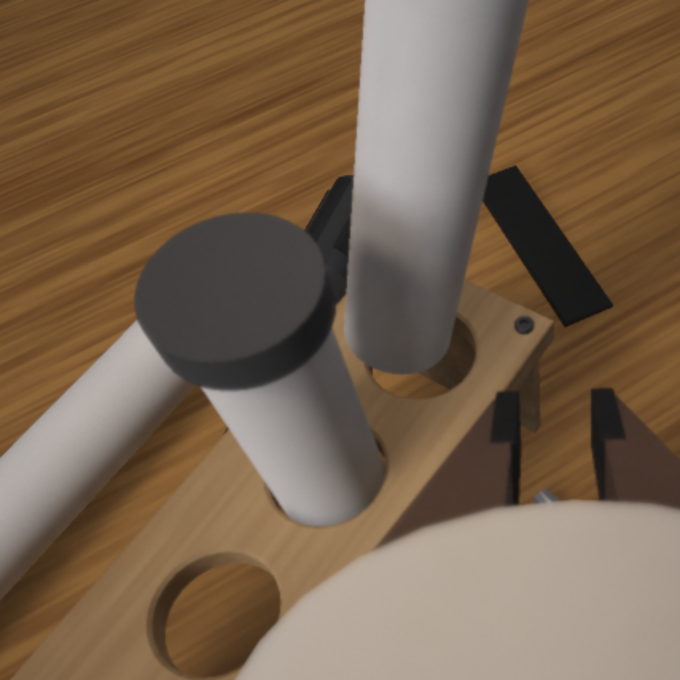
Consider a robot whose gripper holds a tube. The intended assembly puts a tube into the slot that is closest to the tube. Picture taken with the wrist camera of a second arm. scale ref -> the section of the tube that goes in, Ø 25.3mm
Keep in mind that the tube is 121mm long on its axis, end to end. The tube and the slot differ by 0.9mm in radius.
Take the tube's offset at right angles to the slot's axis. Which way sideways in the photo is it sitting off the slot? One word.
left
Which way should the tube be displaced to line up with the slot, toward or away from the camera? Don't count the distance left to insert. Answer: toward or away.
toward
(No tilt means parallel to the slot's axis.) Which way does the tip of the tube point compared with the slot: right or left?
Left
